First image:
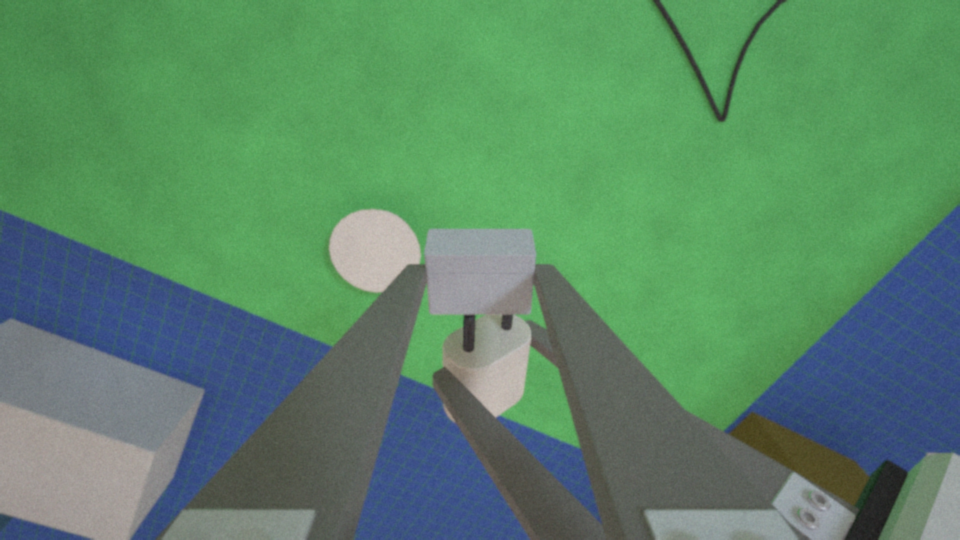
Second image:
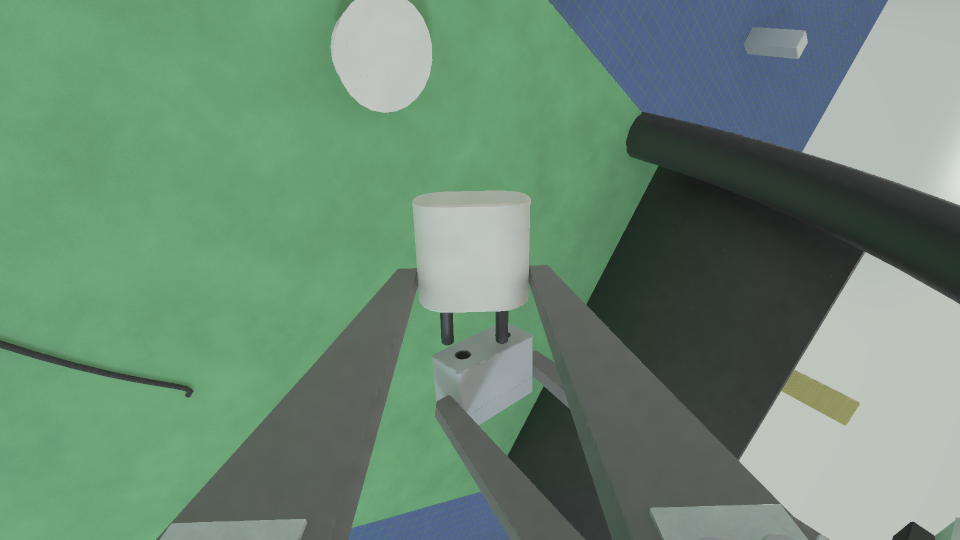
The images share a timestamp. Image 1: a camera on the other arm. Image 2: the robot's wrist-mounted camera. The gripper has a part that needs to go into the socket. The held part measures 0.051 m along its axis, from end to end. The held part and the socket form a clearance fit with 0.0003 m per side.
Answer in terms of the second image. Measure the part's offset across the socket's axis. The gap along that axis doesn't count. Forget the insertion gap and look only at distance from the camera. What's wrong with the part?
Too close to the camera.

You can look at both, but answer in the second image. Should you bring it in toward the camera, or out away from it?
Out away from it

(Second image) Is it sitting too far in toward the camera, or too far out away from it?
Too far in toward the camera

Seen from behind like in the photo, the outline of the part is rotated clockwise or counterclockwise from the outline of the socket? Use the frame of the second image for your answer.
clockwise

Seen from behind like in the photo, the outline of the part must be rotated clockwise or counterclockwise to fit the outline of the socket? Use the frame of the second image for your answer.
counterclockwise

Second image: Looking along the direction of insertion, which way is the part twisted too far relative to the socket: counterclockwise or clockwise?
clockwise

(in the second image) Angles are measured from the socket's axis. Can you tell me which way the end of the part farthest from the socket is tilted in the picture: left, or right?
Right

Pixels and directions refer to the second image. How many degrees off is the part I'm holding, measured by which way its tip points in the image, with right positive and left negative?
-2°

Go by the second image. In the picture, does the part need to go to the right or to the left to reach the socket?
It needs to go to the right.

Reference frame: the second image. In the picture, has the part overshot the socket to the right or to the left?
It has overshot to the left.

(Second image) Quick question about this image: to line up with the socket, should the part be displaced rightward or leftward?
It should be displaced rightward.
